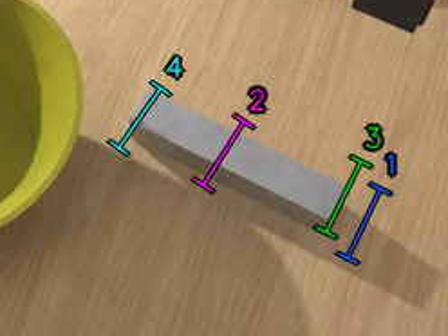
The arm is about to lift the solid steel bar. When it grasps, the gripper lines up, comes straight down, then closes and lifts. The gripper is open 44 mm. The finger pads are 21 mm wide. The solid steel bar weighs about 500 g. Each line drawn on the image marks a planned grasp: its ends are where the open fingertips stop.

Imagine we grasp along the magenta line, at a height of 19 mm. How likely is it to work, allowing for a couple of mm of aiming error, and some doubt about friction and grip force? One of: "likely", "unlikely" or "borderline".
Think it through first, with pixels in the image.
Open fingertips: (203, 185) and (244, 121)
Way in: clear.
The fingers overlap it by 5 mm from their tips.
Width at the pads: 22 mm
Once gripped, the pads press on it head-on.
Weight: about 500 g
Center of mass: (235, 162), 7 mm horizontally from the middle of where it's gripped
The pads can hold that.
Answer: likely
